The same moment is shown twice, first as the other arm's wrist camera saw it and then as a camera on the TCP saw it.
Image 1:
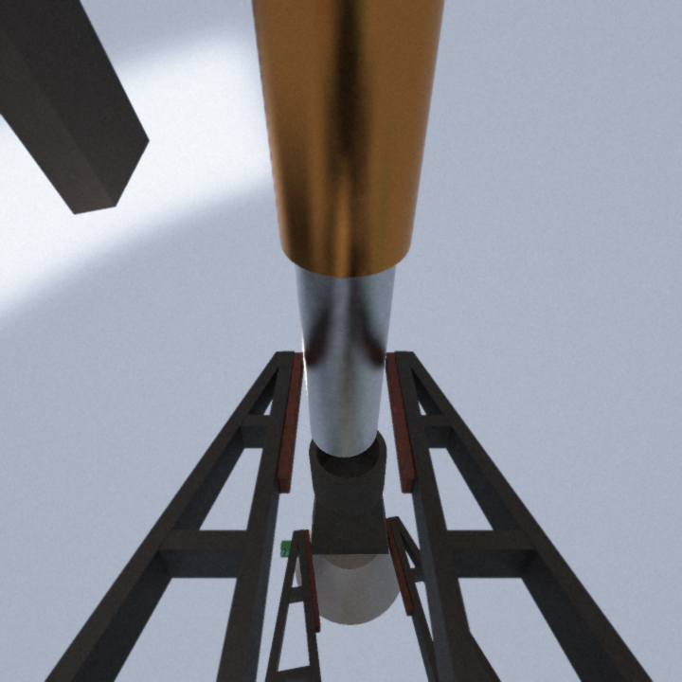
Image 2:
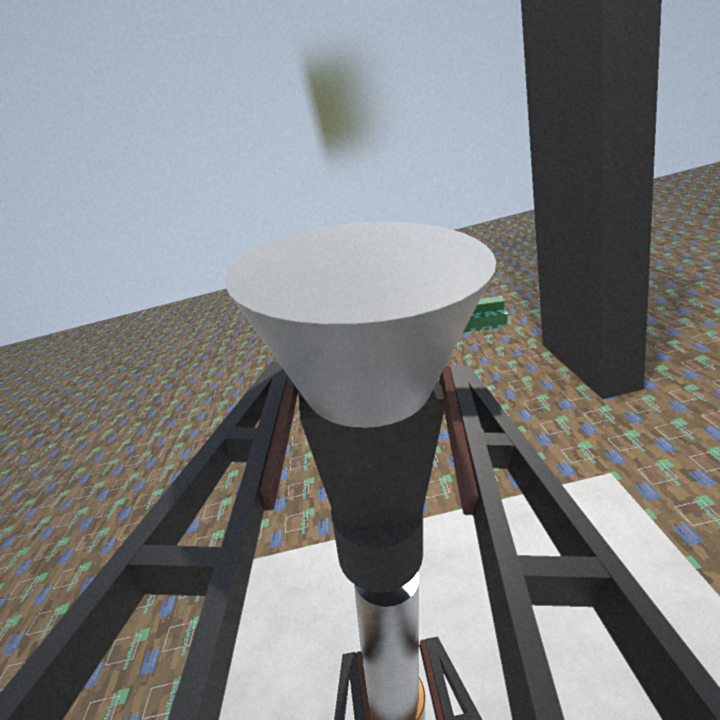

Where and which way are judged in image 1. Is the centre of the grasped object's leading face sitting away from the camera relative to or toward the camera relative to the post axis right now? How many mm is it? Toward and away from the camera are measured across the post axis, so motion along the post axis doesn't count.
0.7 mm toward
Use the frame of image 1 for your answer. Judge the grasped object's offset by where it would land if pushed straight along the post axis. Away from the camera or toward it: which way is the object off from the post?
toward
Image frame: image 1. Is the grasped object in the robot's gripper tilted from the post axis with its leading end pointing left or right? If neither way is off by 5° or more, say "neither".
neither
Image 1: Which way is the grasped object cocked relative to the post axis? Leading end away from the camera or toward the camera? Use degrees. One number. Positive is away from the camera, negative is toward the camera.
5
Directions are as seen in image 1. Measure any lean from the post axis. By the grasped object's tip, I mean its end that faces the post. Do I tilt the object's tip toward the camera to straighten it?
Yes.
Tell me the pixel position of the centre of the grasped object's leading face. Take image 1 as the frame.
(347, 449)
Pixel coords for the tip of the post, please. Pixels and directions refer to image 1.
(343, 426)
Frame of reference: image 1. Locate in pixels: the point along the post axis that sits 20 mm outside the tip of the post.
(343, 459)
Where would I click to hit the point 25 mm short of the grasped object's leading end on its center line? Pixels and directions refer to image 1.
(348, 489)
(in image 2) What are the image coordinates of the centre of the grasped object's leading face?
(380, 551)
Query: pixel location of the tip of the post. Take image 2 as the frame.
(385, 576)
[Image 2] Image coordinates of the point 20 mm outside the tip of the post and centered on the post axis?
(383, 529)
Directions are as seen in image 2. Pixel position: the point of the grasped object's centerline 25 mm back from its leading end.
(376, 493)
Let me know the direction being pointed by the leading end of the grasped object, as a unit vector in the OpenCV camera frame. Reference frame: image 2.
[0.07, 0.84, 0.54]
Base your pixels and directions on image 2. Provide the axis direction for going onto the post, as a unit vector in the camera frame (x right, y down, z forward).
[0.06, 0.88, 0.46]
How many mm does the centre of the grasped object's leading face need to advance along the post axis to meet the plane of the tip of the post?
12.0 mm
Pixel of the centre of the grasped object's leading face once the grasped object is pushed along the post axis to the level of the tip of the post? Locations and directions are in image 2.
(381, 579)
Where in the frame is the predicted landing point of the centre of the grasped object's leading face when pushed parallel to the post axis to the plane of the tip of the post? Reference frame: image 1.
(348, 428)
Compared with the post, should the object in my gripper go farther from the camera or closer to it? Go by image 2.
It should go farther from the camera.
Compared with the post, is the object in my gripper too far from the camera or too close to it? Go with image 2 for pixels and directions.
It's too close to the camera.
